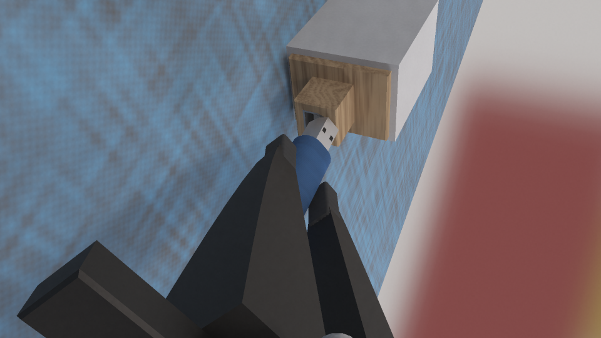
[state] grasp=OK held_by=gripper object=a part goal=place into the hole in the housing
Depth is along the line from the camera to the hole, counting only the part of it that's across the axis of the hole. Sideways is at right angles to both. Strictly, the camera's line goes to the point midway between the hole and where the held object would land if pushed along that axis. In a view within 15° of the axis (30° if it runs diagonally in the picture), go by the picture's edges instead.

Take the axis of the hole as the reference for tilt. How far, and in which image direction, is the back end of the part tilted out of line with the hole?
4° to the right

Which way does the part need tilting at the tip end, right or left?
Right

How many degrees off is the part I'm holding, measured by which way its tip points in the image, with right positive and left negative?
-4°

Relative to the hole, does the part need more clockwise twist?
Yes.

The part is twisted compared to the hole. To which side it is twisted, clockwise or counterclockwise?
Counterclockwise

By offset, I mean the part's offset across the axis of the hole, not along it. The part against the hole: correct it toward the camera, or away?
away

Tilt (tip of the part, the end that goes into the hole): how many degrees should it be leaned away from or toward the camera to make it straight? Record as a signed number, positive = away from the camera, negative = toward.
-2°

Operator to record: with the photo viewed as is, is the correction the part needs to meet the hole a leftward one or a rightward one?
Leftward

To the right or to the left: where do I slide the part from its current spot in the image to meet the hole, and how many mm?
To the left, 3 mm
